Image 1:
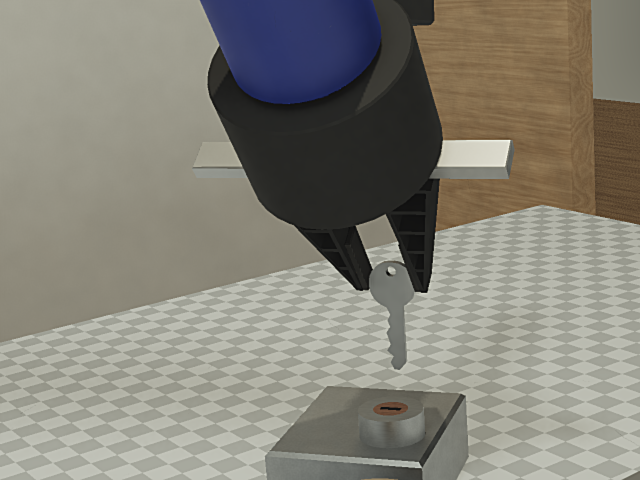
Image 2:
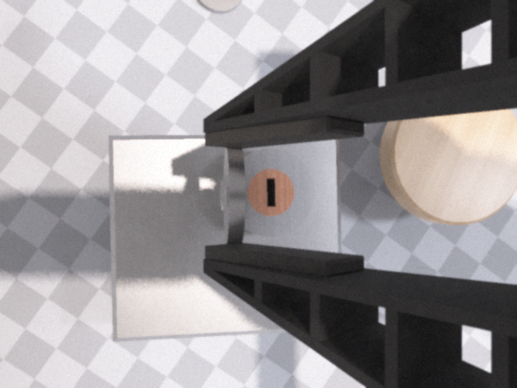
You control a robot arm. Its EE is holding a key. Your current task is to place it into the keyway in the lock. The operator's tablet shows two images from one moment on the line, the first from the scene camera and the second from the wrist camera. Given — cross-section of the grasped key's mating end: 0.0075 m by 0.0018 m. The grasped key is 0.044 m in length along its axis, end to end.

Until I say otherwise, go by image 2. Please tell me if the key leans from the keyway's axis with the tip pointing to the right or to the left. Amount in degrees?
0.0°
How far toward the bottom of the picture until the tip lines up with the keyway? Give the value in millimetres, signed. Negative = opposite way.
-0.7
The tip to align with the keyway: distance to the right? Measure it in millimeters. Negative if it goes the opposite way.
14.1
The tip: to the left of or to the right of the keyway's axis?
Left
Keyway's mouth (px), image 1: x=390, y=408
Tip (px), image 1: x=397, y=368
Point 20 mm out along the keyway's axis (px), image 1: x=387, y=359
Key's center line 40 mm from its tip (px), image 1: x=391, y=270
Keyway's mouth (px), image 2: x=271, y=192
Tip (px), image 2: x=223, y=195
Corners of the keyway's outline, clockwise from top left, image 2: x=266, y=178, x=275, y=178, x=275, y=206, x=267, y=206
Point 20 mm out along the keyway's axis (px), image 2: x=283, y=192
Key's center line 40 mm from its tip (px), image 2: x=235, y=195
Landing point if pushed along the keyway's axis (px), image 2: x=221, y=195
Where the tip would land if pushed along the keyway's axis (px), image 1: x=399, y=394
